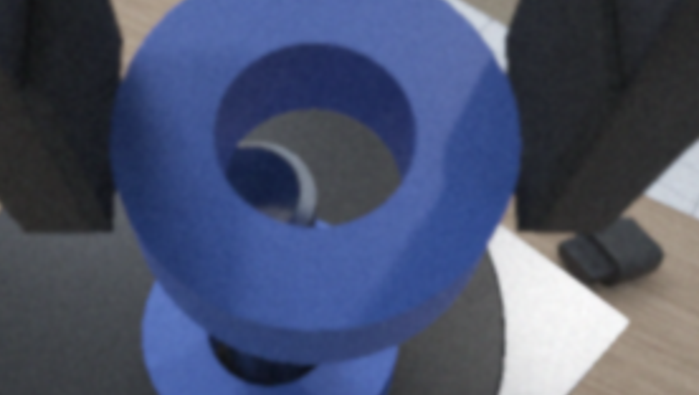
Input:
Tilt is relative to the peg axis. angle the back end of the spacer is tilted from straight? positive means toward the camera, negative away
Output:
+6°

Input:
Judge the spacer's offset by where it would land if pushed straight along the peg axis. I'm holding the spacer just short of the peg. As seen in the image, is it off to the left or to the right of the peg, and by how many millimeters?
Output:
To the right, 7 mm

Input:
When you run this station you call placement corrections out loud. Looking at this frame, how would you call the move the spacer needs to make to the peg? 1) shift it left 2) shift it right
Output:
1

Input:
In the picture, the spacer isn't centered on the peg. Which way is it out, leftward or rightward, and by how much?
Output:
Rightward, 7 mm

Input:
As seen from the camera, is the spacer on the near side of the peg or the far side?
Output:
near

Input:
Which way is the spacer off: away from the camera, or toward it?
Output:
toward
